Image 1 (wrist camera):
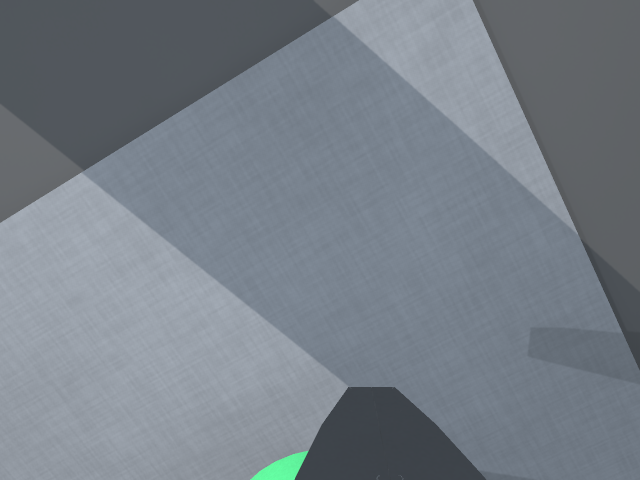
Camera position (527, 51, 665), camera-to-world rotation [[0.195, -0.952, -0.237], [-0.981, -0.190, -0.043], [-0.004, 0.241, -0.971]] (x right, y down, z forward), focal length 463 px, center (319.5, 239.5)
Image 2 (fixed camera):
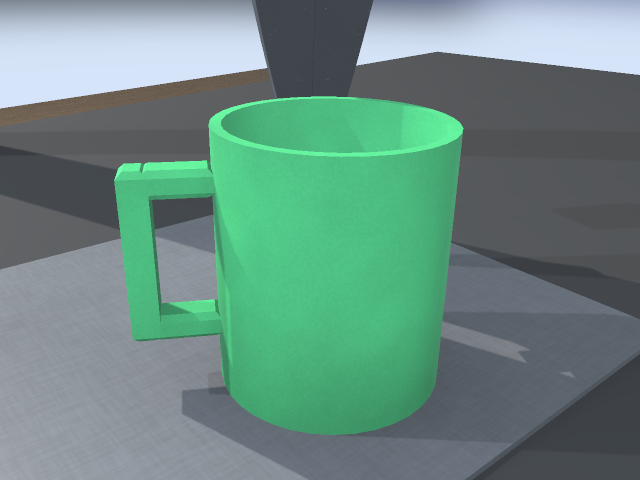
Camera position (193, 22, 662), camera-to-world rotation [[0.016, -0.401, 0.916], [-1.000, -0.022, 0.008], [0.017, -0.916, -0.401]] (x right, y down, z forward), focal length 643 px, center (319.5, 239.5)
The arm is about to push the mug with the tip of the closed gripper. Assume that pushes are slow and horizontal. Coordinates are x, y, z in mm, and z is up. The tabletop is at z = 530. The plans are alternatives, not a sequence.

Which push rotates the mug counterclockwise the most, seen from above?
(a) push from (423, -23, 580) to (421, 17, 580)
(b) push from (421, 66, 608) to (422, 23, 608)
(a)

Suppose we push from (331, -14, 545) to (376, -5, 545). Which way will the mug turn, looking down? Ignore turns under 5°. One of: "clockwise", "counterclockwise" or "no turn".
counterclockwise

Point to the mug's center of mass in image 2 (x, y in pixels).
(313, 270)

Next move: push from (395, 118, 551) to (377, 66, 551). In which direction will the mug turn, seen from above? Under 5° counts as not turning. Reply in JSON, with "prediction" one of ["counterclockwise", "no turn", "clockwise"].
{"prediction": "counterclockwise"}
